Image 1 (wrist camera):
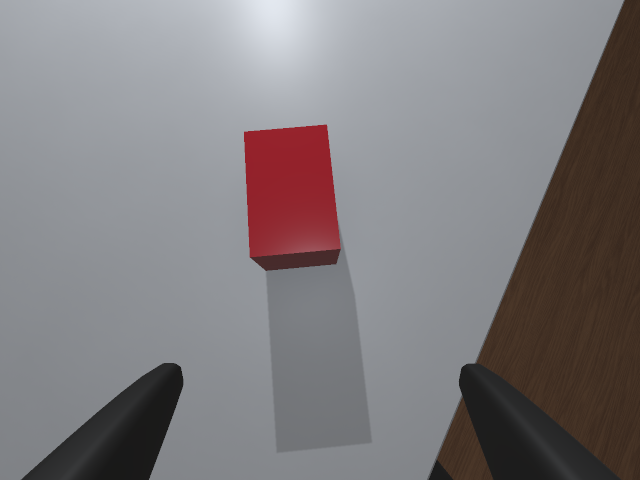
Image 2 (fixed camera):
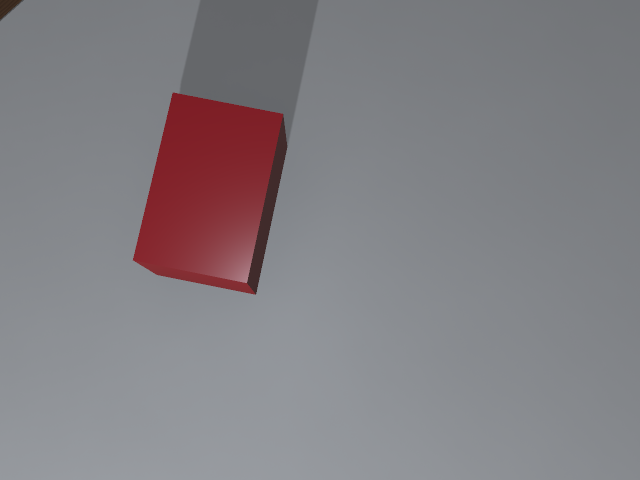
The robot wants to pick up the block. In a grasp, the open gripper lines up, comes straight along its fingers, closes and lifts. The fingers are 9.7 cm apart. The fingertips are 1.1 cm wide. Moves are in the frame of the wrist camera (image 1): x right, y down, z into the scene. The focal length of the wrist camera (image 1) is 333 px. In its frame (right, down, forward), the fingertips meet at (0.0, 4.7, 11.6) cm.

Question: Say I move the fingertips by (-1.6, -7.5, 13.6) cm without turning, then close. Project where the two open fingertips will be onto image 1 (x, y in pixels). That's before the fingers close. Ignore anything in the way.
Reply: (235, 202) and (363, 202)

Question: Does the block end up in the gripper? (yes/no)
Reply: yes

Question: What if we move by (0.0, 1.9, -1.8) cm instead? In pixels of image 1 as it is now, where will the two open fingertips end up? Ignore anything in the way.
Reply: (156, 464) and (486, 464)

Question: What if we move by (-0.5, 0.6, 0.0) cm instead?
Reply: (167, 393) and (444, 393)

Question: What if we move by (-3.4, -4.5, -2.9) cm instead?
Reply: (6, 246) and (375, 246)
